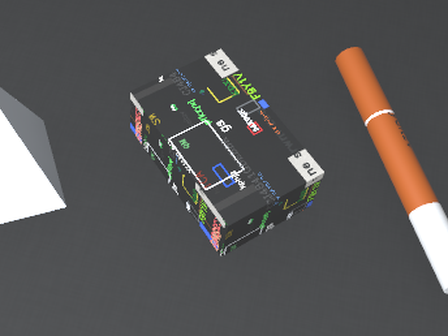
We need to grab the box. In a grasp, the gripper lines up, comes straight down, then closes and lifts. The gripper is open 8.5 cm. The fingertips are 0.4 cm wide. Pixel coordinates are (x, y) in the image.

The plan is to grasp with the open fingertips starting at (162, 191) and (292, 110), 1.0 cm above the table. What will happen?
It's held firmly, and lifts cleanly.
